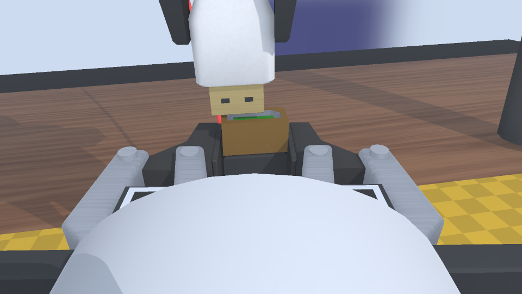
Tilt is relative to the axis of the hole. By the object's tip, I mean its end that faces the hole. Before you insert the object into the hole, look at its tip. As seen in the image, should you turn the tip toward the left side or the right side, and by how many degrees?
The left side, 2 degrees
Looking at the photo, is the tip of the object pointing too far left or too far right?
It's pointing too far right.
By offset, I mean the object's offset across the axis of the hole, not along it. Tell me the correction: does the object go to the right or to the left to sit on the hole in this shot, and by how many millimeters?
To the right, 4.4 millimeters
